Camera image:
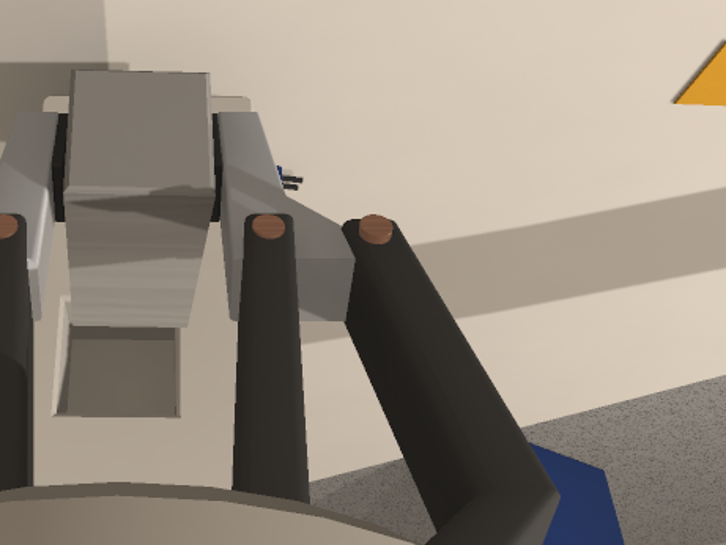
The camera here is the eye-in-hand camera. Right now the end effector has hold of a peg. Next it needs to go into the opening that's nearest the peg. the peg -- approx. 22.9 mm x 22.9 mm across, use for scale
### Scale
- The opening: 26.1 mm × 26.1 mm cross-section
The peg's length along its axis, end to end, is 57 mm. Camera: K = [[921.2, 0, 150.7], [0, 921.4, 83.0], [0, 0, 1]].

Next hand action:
Tilt the peg's tail end 3° left and 3° to the far side, pivoting on its leading end. Shift the peg 4 mm left and 7 mm to the near side. Then slide it straight in.
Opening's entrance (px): [117, 354]
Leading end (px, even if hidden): [131, 274]
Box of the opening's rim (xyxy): [55, 299, 176, 413]
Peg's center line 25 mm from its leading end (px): [134, 220]
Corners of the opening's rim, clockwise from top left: [64, 299], [175, 300], [176, 413], [55, 412]
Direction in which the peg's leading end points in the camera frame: [-0.04, 0.57, 0.82]
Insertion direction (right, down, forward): [0.01, 0.61, 0.79]
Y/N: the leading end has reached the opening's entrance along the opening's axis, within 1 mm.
No
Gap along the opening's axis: 26 mm
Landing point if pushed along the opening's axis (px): [133, 325]
